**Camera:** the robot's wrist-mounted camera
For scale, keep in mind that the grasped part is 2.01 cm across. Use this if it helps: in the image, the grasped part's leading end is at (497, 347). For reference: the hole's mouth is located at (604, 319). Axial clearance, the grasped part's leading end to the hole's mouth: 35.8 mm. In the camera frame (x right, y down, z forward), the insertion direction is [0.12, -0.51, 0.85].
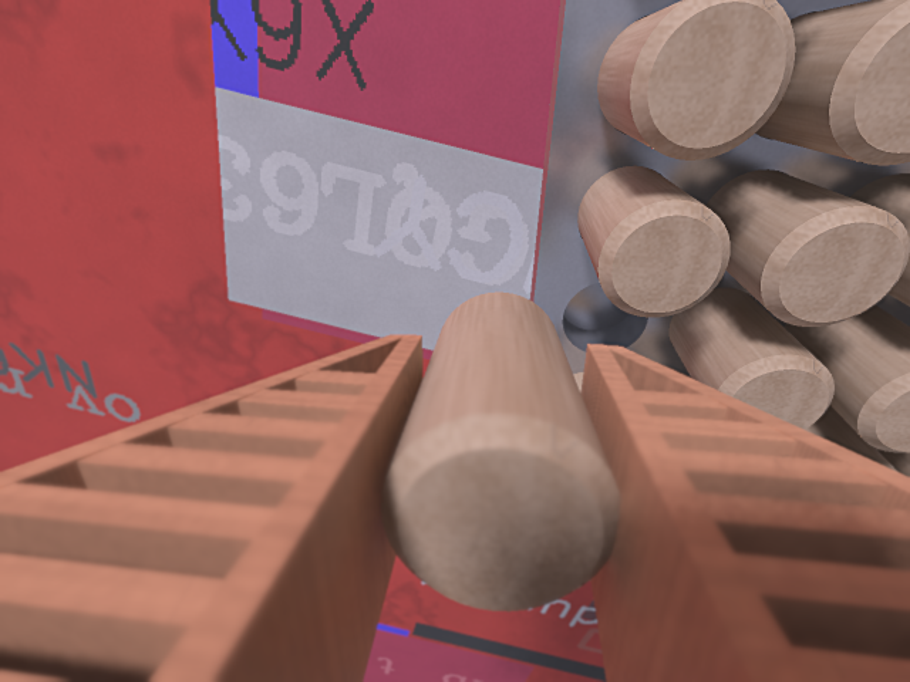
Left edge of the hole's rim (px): (563, 326)
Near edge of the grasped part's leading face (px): (487, 301)
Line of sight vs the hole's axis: 30°
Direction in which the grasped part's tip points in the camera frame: [0.09, -0.34, 0.94]
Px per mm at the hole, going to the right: 4.3
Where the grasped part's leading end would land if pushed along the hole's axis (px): (503, 269)
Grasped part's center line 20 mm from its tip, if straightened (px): (492, 425)
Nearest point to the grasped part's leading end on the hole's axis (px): (638, 413)
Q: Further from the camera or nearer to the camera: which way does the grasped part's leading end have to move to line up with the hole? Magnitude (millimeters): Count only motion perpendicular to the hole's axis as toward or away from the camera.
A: 18.2 mm further
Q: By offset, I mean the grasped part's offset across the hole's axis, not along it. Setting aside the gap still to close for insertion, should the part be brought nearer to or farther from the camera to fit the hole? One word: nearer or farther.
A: farther
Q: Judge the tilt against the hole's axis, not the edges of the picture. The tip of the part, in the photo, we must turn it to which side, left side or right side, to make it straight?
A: right
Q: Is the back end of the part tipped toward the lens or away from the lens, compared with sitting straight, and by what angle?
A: Toward the lens, 10°
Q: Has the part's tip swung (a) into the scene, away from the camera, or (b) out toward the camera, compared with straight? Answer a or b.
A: a
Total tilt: 11°
